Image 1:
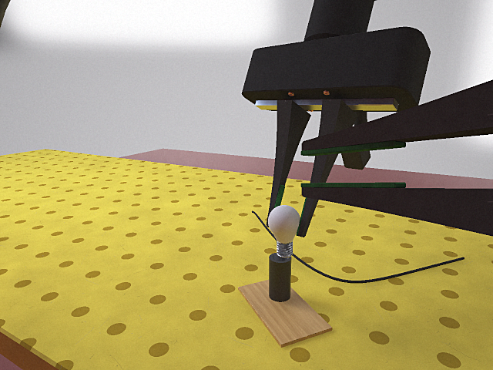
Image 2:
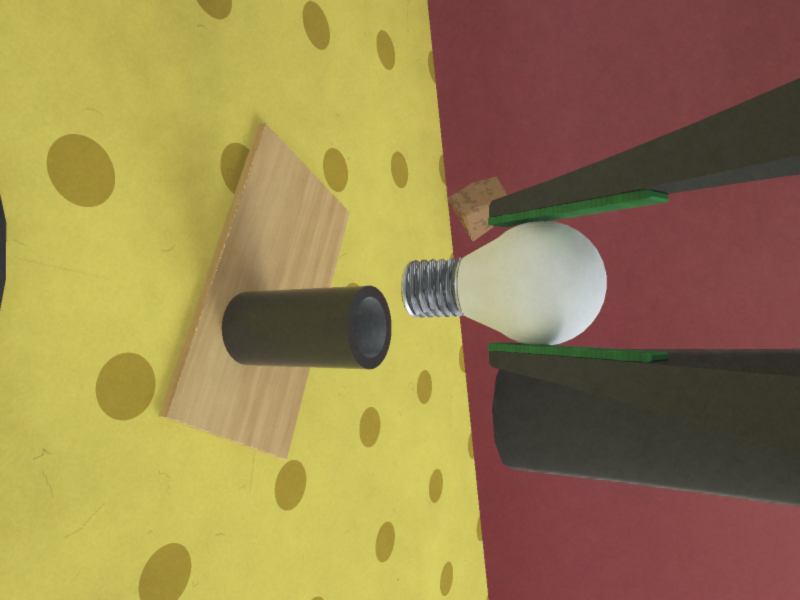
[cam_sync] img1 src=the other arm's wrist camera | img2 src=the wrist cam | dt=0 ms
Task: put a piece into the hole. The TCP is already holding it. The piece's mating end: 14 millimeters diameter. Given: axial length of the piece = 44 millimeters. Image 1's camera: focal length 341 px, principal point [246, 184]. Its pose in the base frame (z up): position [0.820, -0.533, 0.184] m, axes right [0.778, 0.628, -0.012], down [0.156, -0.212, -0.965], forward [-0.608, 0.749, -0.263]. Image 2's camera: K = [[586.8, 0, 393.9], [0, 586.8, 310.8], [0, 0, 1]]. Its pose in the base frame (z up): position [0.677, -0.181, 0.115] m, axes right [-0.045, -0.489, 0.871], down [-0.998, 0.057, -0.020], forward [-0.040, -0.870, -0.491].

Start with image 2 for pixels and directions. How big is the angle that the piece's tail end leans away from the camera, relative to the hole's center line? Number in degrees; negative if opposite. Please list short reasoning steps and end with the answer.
Leading end at [412, 289]
30 mm back along its center line: [538, 283]
If it were straight, that would be at [536, 283]
The difference has a component of 2.4 px away from the camera
At about 1.3 px/mm, that's 2.4 / 1.3 = 1.8 mm
Its tail end leans asin(1.8 / 30) = 3° that way, so its leading end points towards the camera
Final answer: 3

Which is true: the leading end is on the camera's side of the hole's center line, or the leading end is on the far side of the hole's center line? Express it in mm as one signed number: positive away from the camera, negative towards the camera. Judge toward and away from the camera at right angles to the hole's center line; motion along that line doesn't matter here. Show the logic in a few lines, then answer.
Image 2: leading end at [412, 289], hole at [370, 327]
Image 1: leading end at [284, 253], hole at [280, 257]
Let g be the gap along the axis, d the offset away from image 2's camera, and s the offset downward in image 2
s ≈ -8.9 mm
In image 2 it looks 9.9 mm out along the axis: 0.85 g + 0.53 d + 0.02 s = 9.9
In image 1 it looks 3.0 mm out along the axis: 0.89 g - 0.37 d + 0.26 s = 3.0
Solving: g = 8.3 mm, d = 5.7 mm
Final answer: 5.7

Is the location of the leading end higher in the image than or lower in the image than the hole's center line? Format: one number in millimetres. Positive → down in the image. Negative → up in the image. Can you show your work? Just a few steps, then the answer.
Leading end at [412, 289], hole at [370, 327]
Gap along the axis ≈ 8.4 mm
Pushed straight in, it lands at [382, 290]
Its miss has a component of 36.6 px up in the image
Scale that way ≈ 4.13 px/mm
Offset = 36.6 / 4.13 = 8.9 mm
Final answer: -8.9
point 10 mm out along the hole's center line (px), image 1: [280, 247]
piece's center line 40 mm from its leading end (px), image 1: [284, 210]
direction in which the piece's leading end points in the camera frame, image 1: [0.05, 0.95, 0.31]
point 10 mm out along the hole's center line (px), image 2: [407, 327]
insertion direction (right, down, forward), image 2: [-0.87, 0.02, 0.49]
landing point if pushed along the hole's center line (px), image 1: [284, 262]
